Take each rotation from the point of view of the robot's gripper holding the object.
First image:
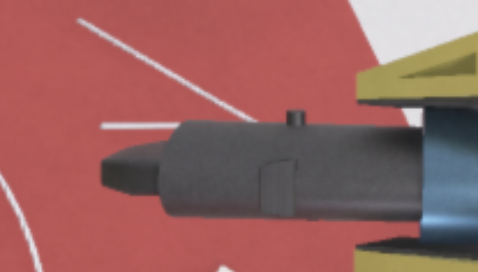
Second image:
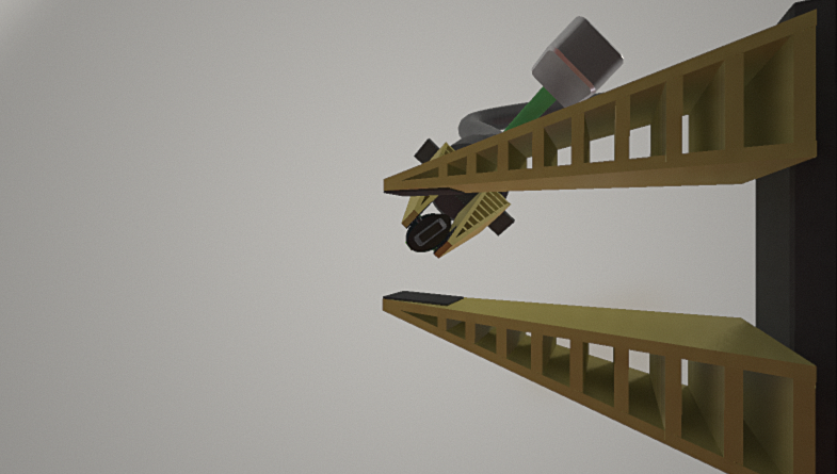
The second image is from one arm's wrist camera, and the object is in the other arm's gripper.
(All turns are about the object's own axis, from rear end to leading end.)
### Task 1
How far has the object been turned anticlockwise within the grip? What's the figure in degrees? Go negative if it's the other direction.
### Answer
10.0
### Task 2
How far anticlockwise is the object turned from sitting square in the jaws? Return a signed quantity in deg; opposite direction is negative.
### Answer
10.0
